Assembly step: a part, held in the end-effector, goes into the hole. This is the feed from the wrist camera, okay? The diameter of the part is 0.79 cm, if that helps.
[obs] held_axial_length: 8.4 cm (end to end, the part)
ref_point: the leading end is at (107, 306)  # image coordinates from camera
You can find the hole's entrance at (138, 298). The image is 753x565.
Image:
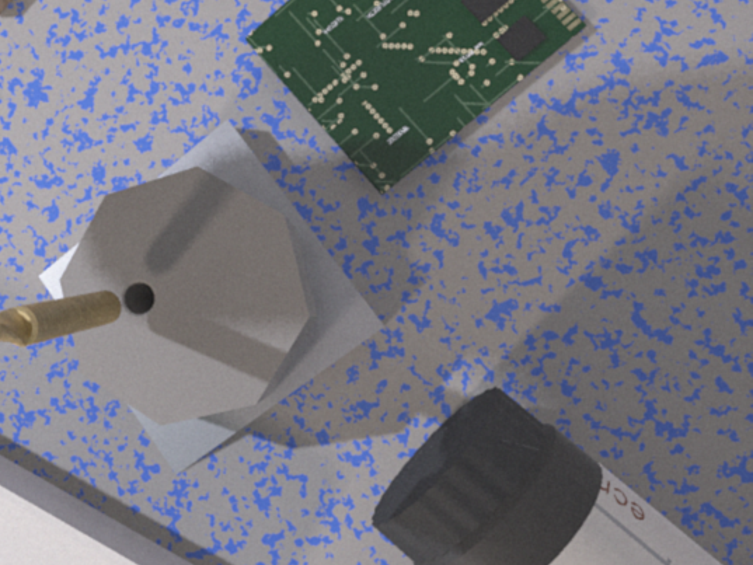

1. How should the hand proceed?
Swing the part's rear end 7 degrees toward the top of the picture and 5 degrees nearer to the camera, pivoting on its leading end. Shift the part 3 mm toward the top of the picture and 4 mm nearer to the camera. Then slide it straight in.
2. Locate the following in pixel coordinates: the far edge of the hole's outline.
(123, 297)
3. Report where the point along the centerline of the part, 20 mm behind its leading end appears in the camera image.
(65, 316)
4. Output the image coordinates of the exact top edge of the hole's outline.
(139, 281)
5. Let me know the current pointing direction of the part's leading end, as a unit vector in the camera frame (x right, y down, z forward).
[0.34, -0.15, 0.93]
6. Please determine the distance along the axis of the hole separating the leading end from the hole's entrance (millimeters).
9
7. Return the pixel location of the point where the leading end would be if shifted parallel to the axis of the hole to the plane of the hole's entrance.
(121, 307)
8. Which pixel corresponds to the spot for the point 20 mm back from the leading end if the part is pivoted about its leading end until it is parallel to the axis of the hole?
(73, 305)
